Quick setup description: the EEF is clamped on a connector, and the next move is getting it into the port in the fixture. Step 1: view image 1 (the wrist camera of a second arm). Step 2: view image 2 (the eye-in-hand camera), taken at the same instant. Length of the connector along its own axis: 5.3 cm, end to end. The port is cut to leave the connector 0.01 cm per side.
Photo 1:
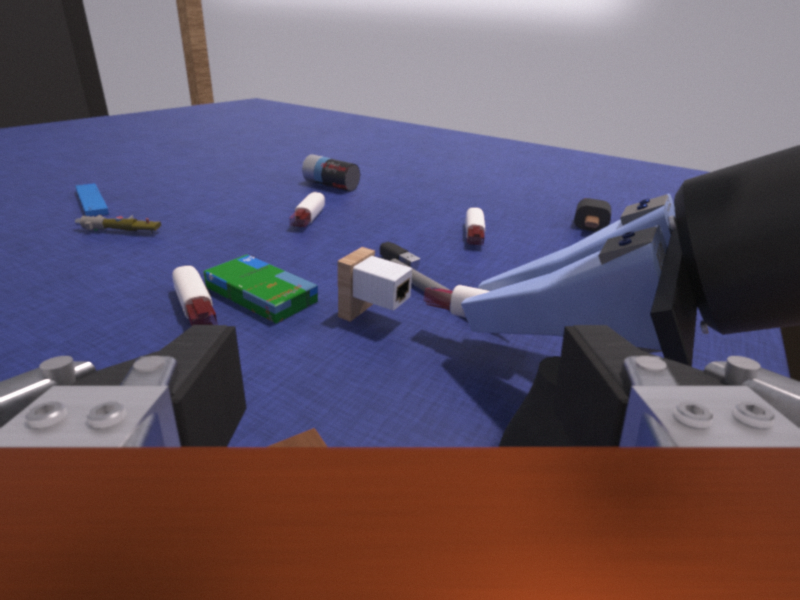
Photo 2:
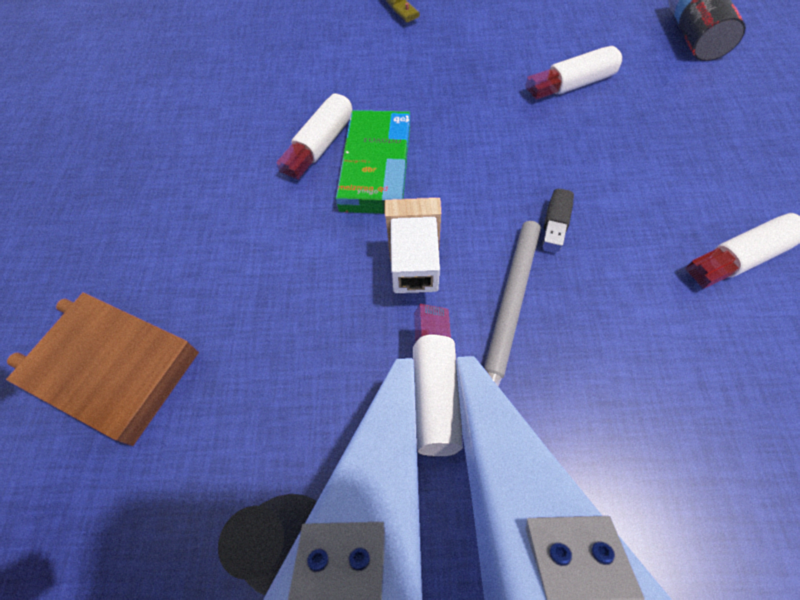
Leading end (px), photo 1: [428, 293]
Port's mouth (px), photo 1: [402, 289]
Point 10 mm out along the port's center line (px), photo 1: [420, 295]
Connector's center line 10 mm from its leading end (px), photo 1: [446, 297]
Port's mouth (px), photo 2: [415, 281]
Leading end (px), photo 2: [431, 310]
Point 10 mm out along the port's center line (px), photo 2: [416, 304]
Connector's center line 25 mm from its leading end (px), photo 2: [434, 369]
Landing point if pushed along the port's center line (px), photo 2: [429, 282]
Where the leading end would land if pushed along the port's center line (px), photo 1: [408, 287]

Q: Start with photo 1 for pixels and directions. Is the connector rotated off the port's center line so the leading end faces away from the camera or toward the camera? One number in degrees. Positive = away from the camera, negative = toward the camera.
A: 3.3

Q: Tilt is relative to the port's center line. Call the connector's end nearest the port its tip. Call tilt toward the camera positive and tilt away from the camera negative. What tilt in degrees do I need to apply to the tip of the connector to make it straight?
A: +3.3°

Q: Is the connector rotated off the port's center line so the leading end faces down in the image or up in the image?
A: Down

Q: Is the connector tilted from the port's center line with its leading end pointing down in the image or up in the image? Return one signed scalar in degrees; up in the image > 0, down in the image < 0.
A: -5.4

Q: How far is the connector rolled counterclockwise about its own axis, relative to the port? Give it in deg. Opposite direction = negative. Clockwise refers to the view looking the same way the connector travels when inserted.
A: -20.6

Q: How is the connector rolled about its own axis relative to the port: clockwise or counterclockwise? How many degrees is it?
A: 20.6° clockwise

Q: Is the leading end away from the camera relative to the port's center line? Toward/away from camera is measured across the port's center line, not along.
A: Yes

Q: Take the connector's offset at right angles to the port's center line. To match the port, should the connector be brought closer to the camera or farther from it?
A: Closer

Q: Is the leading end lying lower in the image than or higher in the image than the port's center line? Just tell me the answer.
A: Higher

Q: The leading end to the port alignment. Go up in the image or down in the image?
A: Down
